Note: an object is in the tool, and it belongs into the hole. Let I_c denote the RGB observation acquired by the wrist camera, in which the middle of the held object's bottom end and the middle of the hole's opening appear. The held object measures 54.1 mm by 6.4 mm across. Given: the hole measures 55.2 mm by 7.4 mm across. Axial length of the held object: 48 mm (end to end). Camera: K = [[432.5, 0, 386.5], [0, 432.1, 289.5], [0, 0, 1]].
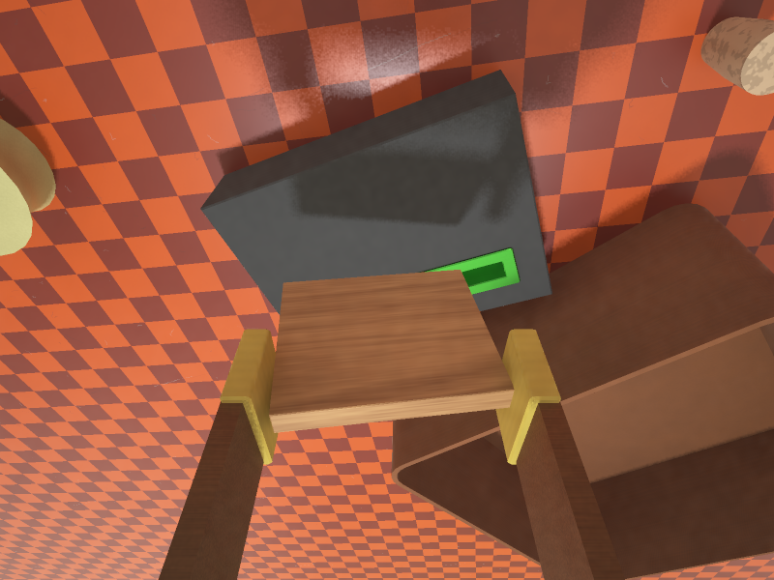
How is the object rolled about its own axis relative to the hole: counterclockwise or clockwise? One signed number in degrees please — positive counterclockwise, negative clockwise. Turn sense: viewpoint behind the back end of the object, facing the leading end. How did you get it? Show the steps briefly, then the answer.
Across its leading end, its midline runs from (284, 290) to (459, 277)
Matched to the hole, that would run from (295, 314) to (456, 251)
So it's rolled about 21° clockwise
So: -21
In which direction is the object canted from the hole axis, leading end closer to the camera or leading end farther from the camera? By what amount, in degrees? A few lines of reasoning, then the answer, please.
If it were straight, the object would be seen about 40° from end-on
It's seen about 37° from end-on
Its back end leans 40 - 37 = 3° closer to the camera, so its leading end points farther from the camera
So: 3° farther
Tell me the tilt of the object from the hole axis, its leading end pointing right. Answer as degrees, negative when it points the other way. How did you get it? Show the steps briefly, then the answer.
Leading end at (373, 283)
30 mm back along its center line: (385, 353)
If it were straight, that would be at (366, 358)
The difference has a component of 19.0 px right
At about 3.9 px/mm, that's 19.0 / 3.9 = 4.9 mm
Its back end leans asin(4.9 / 30) = 9° that way, so its leading end points left
So: -9
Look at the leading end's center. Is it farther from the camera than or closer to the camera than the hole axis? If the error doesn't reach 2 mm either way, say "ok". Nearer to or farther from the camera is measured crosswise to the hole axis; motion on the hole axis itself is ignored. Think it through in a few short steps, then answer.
Leading end at (373, 283), hole at (433, 288)
Gap along the axis ≈ 26.2 mm
Pushed straight in, it lands at (378, 236)
Its miss has a component of 51.1 px closer to the camera
Scale that way ≈ 2.15 px/mm
Offset = 51.1 / 2.15 = 23.8 mm
So: closer
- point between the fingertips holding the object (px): (389, 364)
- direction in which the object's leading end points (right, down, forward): [-0.12, -0.60, 0.79]
